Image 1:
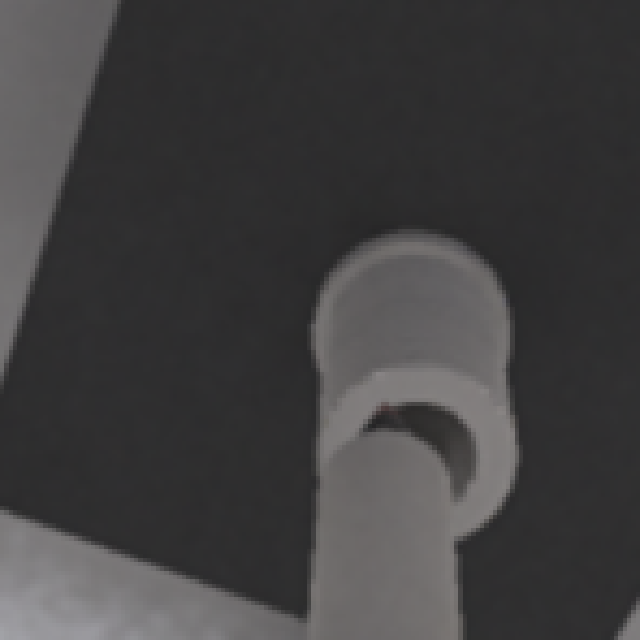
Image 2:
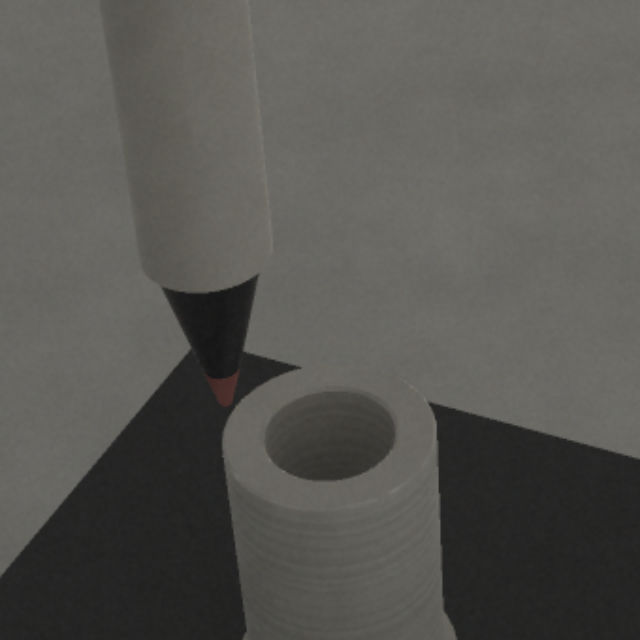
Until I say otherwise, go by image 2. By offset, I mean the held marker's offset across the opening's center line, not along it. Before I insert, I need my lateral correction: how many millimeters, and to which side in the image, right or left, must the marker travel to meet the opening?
13 mm, right
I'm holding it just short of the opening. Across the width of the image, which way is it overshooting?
To the left.
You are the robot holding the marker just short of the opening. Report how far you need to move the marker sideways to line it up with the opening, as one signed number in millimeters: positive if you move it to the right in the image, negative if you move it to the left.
+13 mm
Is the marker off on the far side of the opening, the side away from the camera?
No
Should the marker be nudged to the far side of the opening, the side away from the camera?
Yes
